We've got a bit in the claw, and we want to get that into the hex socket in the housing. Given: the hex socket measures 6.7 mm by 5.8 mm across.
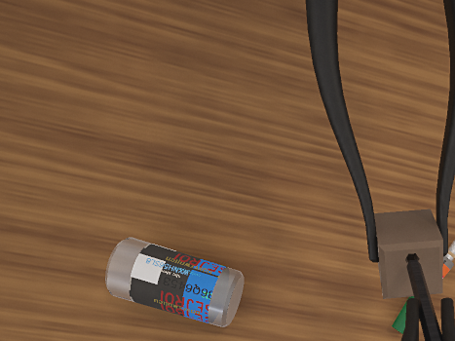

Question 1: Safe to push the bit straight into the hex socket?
Yes. It's lined up and straight, so guide it straight in.
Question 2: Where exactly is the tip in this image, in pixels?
[413, 265]
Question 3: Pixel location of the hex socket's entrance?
[412, 259]
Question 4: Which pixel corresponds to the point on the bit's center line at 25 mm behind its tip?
[421, 295]
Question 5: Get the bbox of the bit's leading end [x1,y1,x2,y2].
[406, 259, 420, 271]
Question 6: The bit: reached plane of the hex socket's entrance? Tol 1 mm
No
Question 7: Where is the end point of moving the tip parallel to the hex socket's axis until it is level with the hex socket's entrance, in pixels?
[412, 259]
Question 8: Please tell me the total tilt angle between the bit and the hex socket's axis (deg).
0
